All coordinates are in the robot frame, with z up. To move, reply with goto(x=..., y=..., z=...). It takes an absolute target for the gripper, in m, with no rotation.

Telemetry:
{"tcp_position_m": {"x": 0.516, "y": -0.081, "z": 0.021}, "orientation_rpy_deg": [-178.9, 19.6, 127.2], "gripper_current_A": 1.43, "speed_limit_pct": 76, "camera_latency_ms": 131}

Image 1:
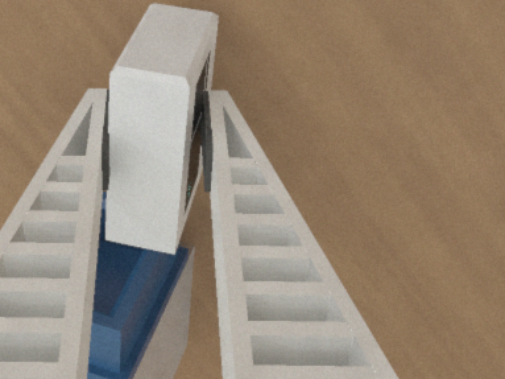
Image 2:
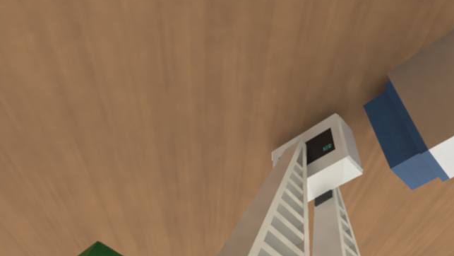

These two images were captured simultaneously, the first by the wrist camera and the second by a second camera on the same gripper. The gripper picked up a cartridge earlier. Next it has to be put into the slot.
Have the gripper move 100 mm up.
goto(x=0.516, y=-0.081, z=0.121)
